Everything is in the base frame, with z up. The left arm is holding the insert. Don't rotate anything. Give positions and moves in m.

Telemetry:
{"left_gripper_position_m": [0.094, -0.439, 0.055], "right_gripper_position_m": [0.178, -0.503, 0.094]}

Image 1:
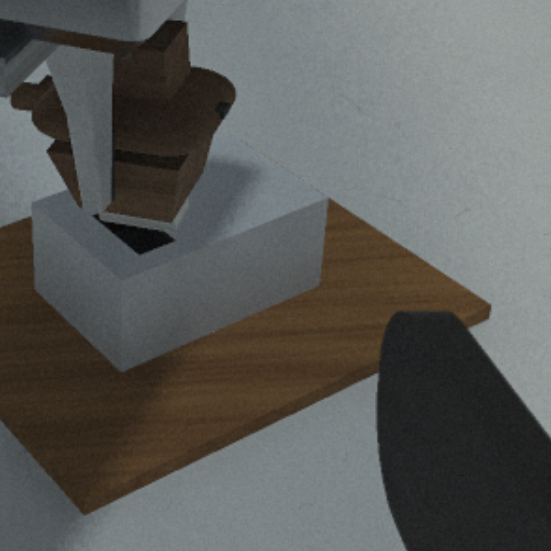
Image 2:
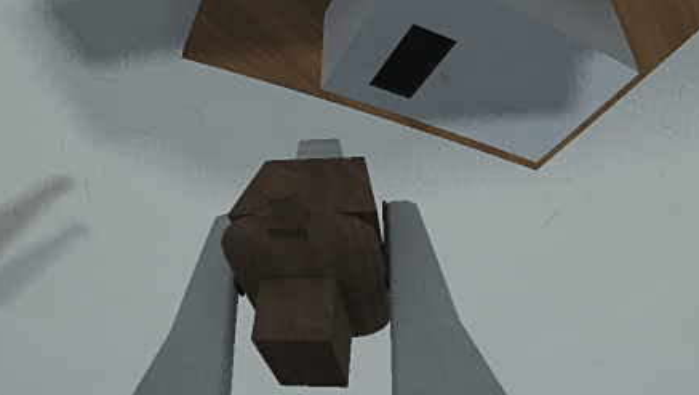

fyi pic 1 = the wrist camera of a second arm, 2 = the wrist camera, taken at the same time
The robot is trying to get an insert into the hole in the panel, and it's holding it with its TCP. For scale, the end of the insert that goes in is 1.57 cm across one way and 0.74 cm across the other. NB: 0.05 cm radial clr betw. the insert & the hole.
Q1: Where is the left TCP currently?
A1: [0.094, -0.439, 0.055]
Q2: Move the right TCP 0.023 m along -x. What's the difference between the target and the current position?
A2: [-0.023, 0.000, 0.000]
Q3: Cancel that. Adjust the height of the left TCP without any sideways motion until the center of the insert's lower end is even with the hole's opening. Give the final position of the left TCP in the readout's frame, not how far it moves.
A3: [0.094, -0.439, 0.039]
